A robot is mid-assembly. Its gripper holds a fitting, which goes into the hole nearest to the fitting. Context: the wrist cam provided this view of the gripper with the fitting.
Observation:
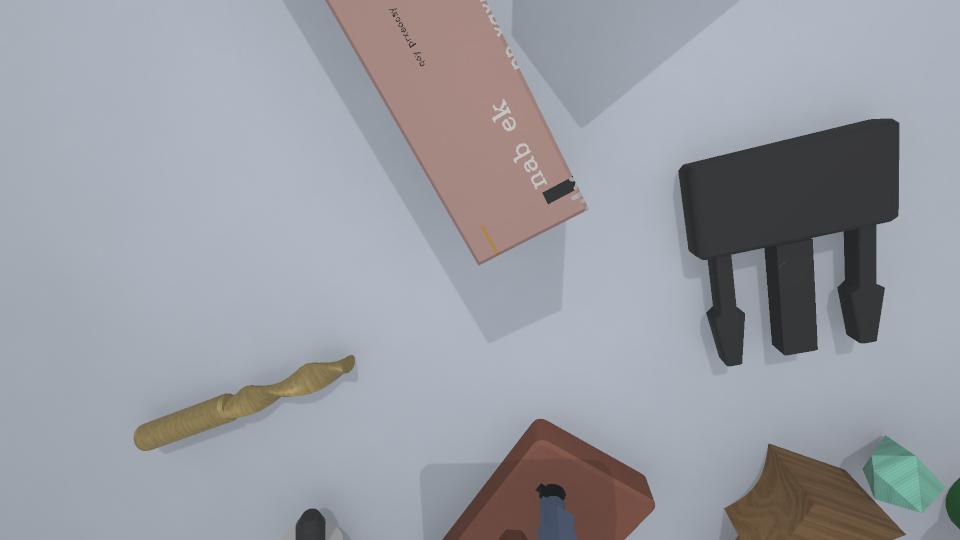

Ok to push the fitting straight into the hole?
Yes. It's lined up and straight, so guide it straight in.

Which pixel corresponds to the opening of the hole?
(552, 494)

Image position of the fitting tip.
(553, 504)

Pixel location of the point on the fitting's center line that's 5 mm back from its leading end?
(554, 520)

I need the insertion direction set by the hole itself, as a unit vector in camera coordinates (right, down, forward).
[0.09, -0.31, 0.95]

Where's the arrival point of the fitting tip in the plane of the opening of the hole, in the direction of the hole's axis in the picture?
(552, 494)
